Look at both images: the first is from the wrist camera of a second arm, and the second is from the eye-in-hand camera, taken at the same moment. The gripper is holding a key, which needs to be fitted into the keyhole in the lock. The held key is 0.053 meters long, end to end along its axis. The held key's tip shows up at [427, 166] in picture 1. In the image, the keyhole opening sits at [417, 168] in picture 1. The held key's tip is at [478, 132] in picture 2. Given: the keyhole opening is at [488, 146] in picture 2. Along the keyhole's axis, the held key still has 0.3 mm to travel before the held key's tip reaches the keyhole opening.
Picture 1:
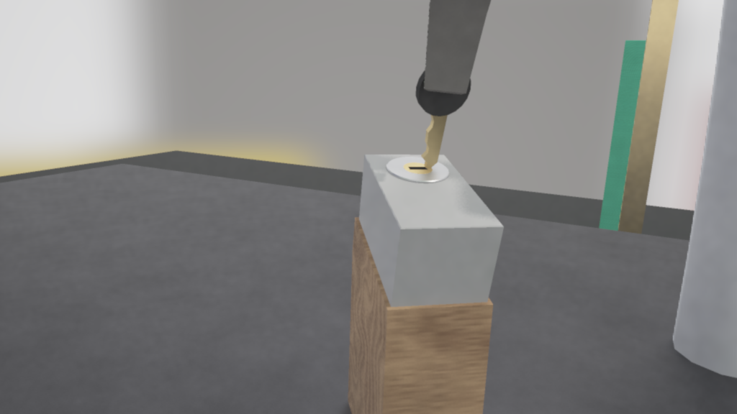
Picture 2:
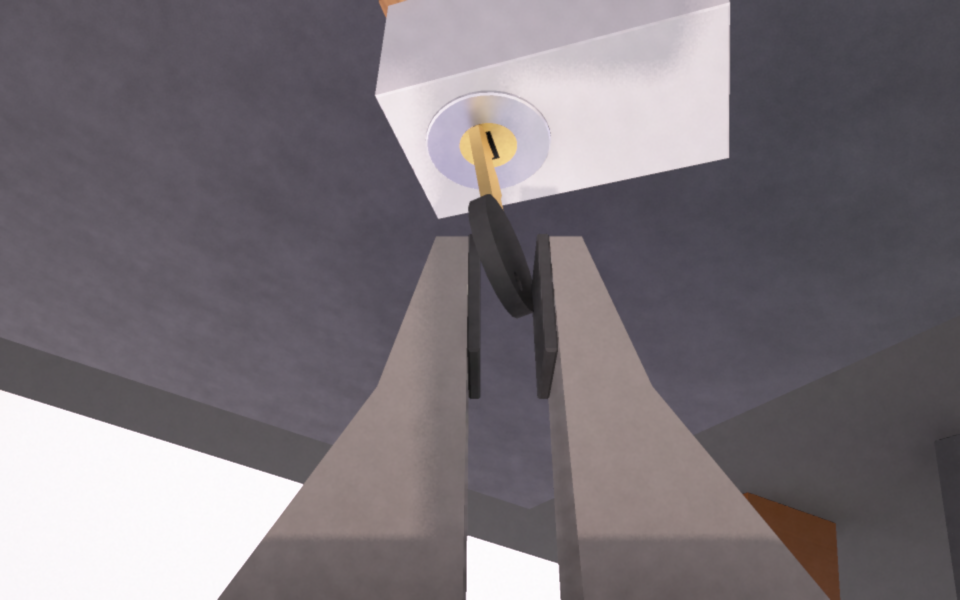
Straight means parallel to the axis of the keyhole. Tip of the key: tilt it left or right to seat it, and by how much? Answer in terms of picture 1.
Right by 3.1°
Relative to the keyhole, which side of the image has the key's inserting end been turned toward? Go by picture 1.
Left
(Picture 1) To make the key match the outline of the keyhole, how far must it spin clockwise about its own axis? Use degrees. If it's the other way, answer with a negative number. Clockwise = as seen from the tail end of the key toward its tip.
7.4
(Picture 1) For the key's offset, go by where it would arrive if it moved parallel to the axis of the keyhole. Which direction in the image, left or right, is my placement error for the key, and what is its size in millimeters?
Right, 4.6 mm
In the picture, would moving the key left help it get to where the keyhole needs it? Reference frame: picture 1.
Yes
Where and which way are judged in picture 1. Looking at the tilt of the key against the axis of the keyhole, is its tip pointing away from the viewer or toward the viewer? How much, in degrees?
7.1° away
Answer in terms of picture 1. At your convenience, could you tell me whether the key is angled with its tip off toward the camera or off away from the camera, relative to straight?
Away
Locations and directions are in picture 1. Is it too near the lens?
No
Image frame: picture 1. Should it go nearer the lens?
Yes
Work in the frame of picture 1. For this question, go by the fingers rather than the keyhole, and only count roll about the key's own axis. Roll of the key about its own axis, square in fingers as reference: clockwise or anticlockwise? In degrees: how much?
24.3° anticlockwise
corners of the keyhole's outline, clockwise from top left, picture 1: [408, 166], [425, 166], [427, 169], [409, 169]
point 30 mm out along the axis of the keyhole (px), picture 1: [425, 108]
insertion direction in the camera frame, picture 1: [-0.08, 0.89, 0.45]
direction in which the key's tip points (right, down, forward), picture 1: [-0.12, 0.82, 0.56]
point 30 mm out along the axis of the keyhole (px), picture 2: [489, 237]
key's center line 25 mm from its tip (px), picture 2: [493, 202]
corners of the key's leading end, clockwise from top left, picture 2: [471, 130], [481, 126], [485, 133], [475, 138]
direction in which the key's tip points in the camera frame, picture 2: [-0.13, -0.77, 0.62]
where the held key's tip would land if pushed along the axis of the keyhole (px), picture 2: [478, 131]
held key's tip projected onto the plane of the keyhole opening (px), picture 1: [427, 167]
